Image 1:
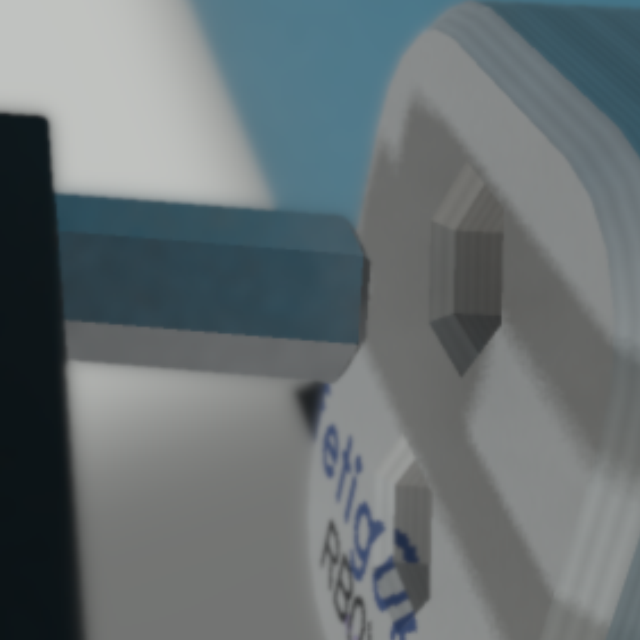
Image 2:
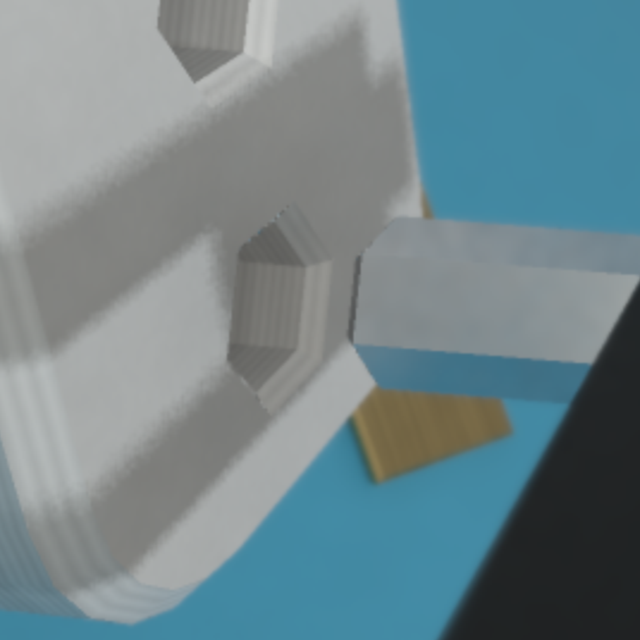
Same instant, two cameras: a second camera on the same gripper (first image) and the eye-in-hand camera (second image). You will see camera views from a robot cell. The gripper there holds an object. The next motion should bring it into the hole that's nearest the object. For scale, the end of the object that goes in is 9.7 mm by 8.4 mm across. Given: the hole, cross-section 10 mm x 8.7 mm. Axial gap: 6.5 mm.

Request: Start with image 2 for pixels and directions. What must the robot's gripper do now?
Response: Shift the object 0.9 mm toward the bottom of the picture and 1.9 mm to the far side. Then push it straight in.
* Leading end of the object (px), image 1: [349, 299]
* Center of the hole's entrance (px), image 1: [463, 268]
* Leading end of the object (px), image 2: [378, 301]
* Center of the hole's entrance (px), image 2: [282, 308]
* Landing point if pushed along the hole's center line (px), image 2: [267, 291]
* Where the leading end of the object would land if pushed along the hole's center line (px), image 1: [464, 306]
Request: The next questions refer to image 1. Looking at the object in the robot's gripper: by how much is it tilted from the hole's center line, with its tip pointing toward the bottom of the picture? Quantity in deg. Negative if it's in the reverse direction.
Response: +1.5
